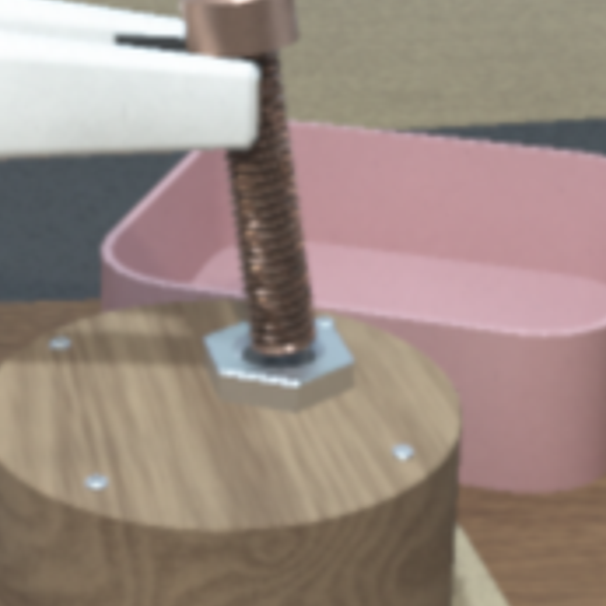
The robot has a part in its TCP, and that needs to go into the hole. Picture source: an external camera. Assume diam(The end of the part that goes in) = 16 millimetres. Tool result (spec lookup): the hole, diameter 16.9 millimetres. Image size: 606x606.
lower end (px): (284, 342)
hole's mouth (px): (278, 347)
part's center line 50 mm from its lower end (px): (254, 127)
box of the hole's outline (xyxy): [241, 331, 315, 364]
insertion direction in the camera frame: [-0.02, 0.97, 0.25]
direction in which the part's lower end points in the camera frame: [0.13, 0.98, 0.16]
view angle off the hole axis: 64 degrees
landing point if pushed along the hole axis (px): (284, 348)
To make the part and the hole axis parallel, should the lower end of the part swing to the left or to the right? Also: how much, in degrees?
left, 9 degrees
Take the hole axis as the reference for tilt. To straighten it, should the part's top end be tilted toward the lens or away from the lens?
Toward the lens, 5 degrees.
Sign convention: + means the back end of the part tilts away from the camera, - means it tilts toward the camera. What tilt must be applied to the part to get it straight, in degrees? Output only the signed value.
-5
